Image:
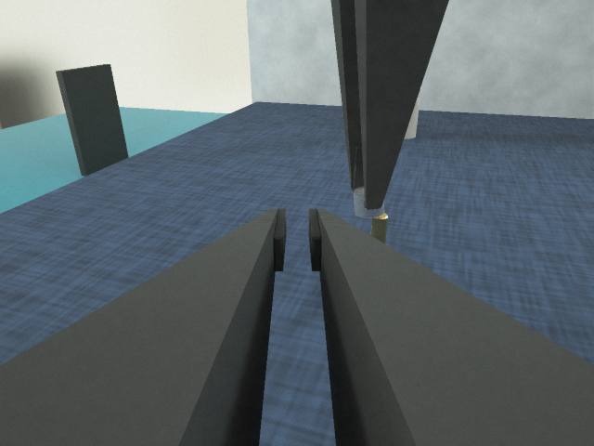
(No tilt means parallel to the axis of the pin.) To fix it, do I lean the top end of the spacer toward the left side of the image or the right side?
Right side
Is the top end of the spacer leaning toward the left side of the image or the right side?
Left side
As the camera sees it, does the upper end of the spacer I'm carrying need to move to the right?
Yes
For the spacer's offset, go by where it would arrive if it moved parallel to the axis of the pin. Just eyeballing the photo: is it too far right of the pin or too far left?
It's too far left.
